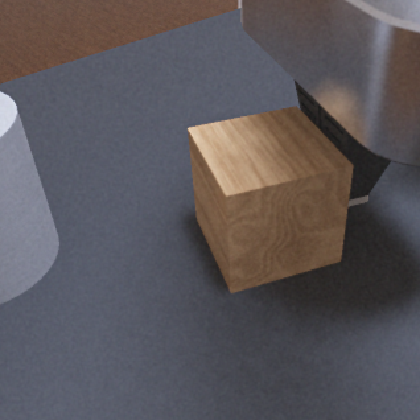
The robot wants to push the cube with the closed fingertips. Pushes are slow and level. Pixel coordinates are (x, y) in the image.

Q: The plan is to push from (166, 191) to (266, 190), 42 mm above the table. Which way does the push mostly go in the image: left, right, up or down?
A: right

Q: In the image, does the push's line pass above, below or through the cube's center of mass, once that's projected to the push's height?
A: Below it

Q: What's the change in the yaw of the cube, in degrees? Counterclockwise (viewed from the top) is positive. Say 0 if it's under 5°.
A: 25
